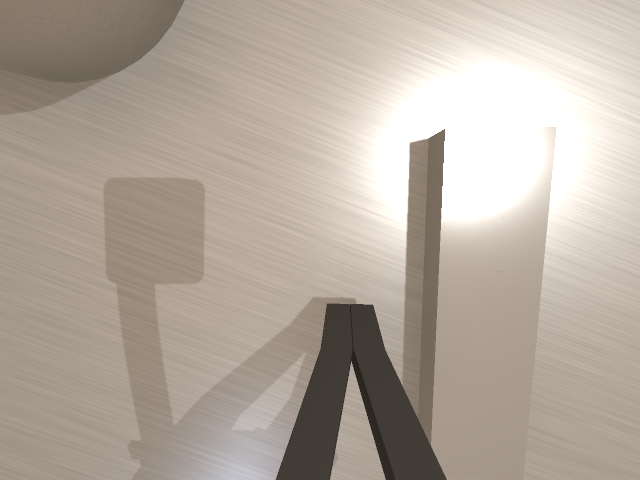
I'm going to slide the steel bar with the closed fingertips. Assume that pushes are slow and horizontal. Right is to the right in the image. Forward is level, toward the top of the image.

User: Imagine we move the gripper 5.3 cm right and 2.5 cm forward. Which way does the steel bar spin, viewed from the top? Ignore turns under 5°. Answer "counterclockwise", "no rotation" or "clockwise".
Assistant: clockwise

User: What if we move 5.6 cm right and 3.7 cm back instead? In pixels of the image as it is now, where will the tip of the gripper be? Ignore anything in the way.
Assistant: [480, 395]
